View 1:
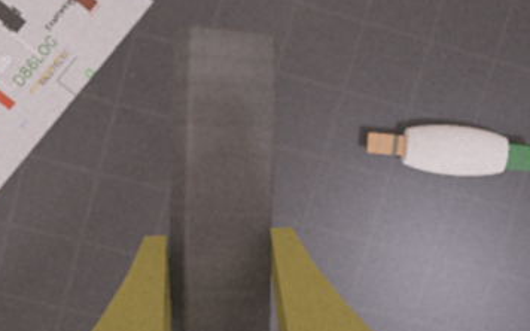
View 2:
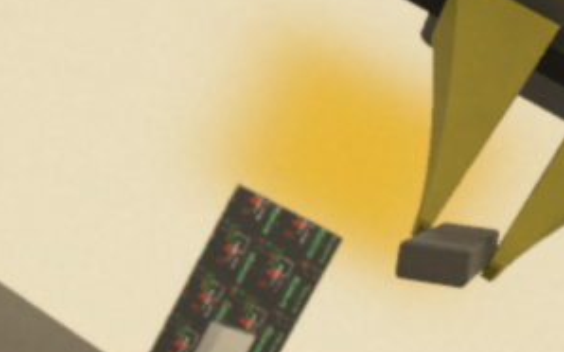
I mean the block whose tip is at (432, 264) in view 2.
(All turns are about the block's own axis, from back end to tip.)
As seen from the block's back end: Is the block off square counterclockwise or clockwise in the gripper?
Clockwise

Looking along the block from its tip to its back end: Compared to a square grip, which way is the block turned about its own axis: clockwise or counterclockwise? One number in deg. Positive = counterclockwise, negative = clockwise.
23
